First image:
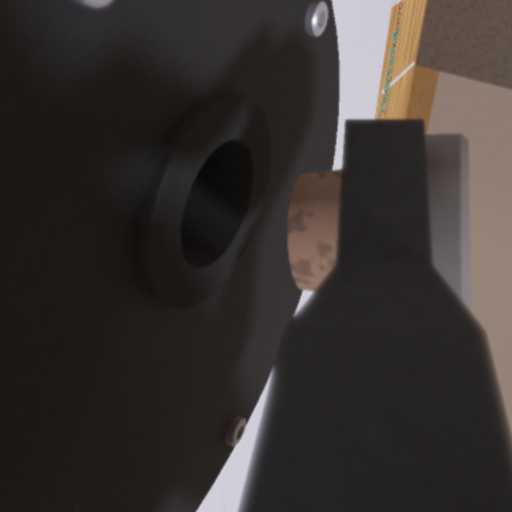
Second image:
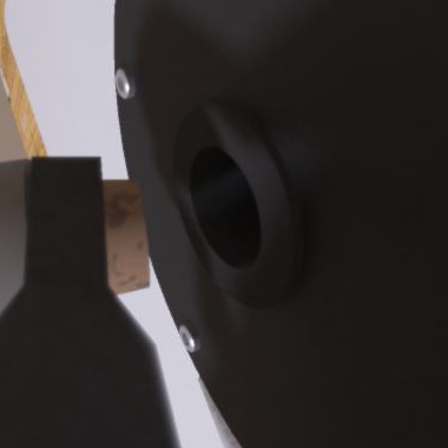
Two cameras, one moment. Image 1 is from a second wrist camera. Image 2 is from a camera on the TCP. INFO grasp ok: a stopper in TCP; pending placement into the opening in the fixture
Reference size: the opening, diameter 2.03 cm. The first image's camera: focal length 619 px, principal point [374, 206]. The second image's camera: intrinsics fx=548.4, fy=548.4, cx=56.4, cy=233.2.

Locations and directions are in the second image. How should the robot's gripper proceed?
Tilt the stopper's back end 10 degrees toward the bottom of the picture and 15 degrees to the near side, pivoting on its leading end. Then guide it straight in.
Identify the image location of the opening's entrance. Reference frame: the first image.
[220, 204]
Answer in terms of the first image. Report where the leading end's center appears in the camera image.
[304, 232]
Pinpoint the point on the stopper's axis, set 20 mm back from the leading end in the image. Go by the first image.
[441, 231]
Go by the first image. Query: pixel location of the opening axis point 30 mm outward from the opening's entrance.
[406, 265]
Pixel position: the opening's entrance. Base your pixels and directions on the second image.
[222, 208]
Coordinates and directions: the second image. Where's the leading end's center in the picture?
[141, 233]
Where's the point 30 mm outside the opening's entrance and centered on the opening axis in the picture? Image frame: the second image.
[44, 263]
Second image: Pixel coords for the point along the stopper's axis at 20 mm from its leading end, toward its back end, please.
[14, 249]
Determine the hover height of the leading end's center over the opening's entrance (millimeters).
14.1 mm
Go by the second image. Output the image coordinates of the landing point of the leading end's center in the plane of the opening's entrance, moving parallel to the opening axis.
[222, 208]
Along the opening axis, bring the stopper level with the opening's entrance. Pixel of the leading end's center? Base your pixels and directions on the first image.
[220, 204]
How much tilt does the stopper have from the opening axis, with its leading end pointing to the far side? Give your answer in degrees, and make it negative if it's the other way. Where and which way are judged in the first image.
-2
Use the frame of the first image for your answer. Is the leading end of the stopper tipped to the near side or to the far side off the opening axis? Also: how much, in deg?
Near side, 2 degrees
